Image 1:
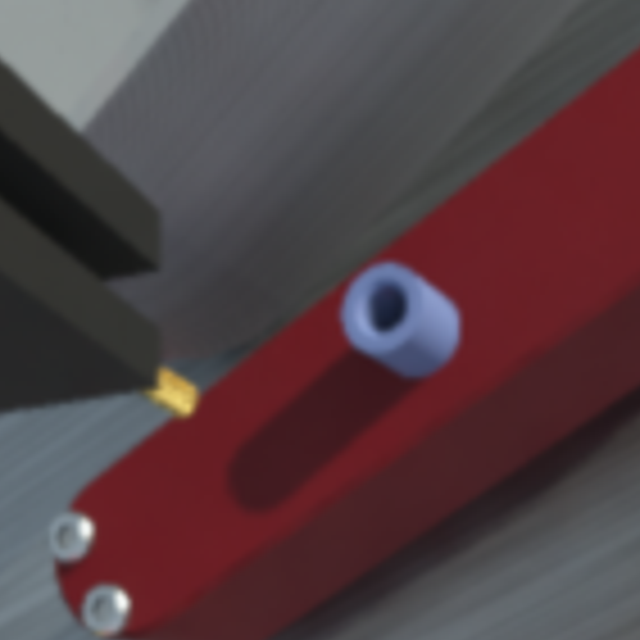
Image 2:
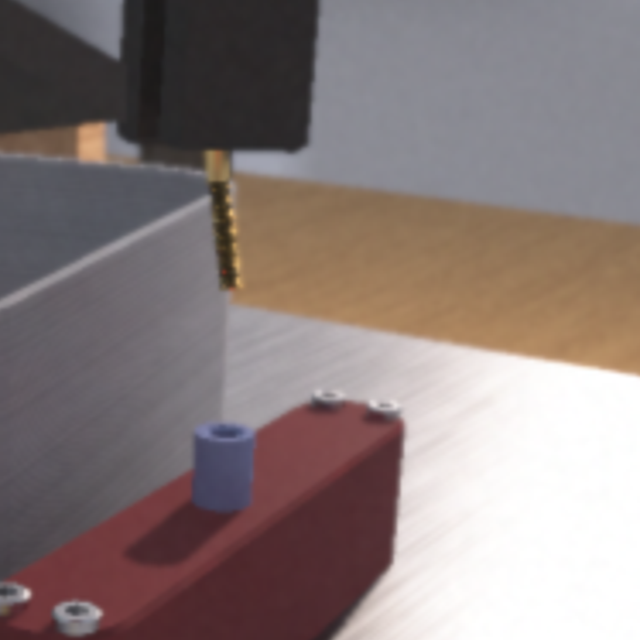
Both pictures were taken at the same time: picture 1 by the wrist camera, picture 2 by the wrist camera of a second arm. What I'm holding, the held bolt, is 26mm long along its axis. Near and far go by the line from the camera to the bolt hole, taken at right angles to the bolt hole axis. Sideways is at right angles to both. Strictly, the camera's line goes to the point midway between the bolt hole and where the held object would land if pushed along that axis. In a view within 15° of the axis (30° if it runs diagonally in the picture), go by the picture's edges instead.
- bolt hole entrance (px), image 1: (382, 308)
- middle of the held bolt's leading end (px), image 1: (184, 400)
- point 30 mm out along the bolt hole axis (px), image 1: (246, 213)
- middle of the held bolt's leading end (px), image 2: (230, 289)
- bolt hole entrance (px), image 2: (224, 431)
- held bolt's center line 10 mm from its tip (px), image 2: (222, 210)
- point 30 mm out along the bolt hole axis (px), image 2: (234, 219)
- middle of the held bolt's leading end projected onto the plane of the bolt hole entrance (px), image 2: (222, 469)
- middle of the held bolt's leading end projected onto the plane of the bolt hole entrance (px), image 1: (297, 452)
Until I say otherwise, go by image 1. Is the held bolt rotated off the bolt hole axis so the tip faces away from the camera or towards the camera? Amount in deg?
Unclear from this view: probably between 40° towards and 4° towards. I'd look again from closer, or from another side.
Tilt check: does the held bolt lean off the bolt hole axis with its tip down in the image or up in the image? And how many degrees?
Unclear from this view: probably between 13° up and 18° down. A closer look or another angle would help.
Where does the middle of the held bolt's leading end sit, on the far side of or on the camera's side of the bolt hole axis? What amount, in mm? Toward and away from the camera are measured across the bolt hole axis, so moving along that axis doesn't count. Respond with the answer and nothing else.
0.9 mm to the far side
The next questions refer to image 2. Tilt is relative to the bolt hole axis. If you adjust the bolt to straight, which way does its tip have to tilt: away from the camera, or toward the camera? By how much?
Away from the camera, 3 degrees
